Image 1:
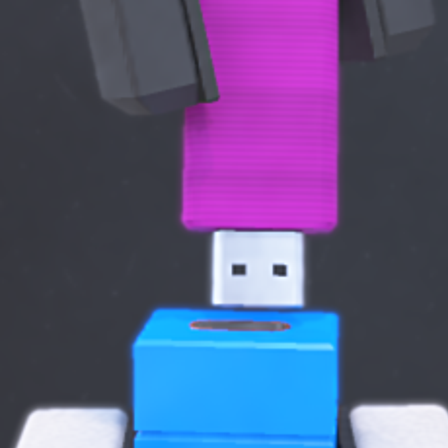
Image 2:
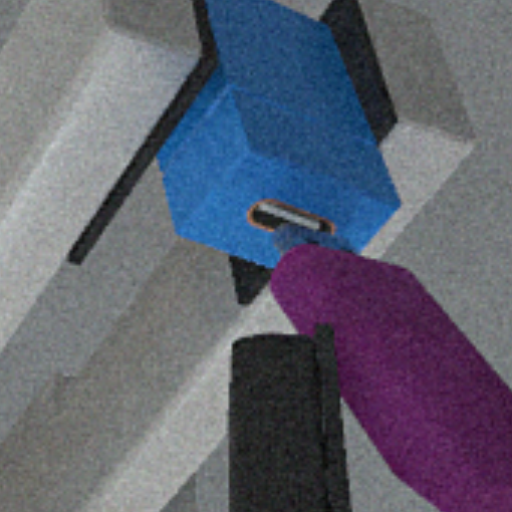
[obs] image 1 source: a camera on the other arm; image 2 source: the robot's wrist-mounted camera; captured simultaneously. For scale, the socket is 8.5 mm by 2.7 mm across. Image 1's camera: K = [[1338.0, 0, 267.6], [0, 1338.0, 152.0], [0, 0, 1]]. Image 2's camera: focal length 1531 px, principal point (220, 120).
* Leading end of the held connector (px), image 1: (258, 307)
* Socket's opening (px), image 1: (240, 325)
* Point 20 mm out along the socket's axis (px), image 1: (240, 104)
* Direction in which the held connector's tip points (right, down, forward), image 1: [-0.01, 0.99, -0.14]
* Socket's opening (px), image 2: (291, 222)
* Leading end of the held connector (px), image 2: (310, 241)
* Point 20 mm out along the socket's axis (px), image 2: (348, 395)
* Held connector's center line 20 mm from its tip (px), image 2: (406, 366)
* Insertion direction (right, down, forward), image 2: [-0.19, -0.64, 0.75]
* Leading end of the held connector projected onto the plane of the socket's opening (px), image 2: (306, 227)
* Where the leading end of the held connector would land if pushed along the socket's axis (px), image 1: (258, 326)
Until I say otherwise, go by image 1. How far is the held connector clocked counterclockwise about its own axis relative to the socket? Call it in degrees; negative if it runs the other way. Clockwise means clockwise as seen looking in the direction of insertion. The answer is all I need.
+5.8
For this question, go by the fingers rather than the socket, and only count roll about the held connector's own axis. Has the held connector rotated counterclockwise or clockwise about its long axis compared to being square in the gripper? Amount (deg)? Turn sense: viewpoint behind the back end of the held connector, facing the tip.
22.5° clockwise
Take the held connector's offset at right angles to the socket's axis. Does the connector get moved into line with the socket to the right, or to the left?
left
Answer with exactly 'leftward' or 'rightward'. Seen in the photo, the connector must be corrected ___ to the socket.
leftward
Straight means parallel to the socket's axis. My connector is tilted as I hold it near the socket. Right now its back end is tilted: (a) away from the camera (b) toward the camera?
a
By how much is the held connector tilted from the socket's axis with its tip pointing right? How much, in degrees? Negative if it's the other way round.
-0.7
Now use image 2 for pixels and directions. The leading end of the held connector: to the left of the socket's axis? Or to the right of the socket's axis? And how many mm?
1.1 mm right
